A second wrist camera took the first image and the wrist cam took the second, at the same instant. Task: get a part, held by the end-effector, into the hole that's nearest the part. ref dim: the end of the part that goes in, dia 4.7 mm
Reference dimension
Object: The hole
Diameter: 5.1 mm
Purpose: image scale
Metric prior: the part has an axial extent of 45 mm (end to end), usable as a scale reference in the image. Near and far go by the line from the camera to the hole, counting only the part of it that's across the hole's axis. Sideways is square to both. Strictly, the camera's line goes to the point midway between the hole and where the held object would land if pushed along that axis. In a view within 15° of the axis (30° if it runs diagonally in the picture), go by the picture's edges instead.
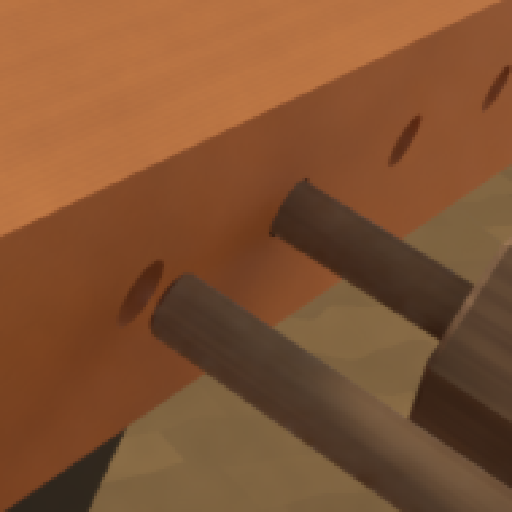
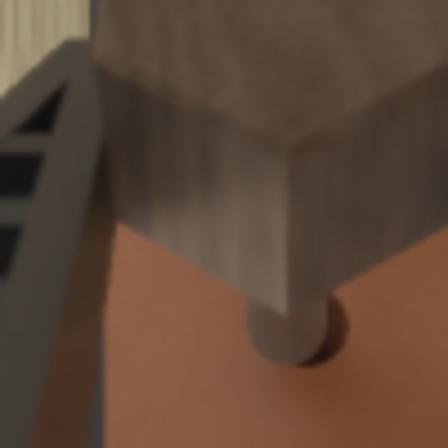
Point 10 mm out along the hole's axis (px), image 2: (307, 260)
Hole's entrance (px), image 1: (140, 293)
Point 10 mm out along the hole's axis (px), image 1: (278, 390)
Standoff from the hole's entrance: 2.0 mm
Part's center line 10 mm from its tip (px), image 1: (310, 400)
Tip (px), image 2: (286, 328)
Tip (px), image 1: (168, 301)
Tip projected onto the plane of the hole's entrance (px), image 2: (286, 340)
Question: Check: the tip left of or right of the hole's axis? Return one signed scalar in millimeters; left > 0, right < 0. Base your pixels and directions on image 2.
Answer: 1.1
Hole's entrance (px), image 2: (305, 325)
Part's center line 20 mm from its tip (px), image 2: (286, 189)
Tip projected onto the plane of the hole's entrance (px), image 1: (140, 282)
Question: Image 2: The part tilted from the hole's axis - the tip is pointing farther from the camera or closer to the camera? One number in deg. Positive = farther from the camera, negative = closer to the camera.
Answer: 0.0
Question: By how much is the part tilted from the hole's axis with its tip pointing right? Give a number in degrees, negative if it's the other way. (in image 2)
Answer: 0.0
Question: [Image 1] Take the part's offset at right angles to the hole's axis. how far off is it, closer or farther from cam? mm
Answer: closer, 1.4 mm
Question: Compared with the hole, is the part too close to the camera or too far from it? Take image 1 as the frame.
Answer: Too close
